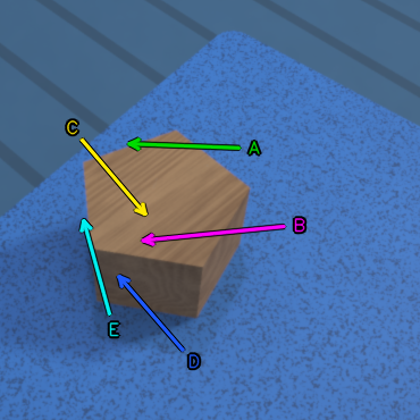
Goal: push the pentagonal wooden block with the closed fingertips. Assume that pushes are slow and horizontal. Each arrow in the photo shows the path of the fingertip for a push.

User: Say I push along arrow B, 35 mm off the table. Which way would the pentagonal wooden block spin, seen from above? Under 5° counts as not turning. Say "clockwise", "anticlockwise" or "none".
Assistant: clockwise
